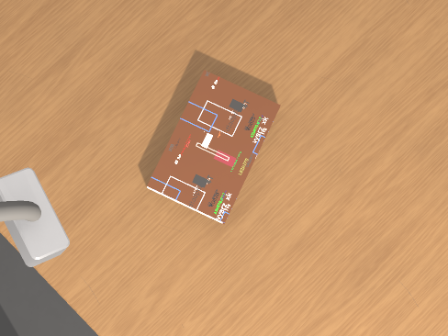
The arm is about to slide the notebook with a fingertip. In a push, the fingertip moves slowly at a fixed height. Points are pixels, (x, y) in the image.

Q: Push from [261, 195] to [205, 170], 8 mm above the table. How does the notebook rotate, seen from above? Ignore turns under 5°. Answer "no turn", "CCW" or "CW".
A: CW
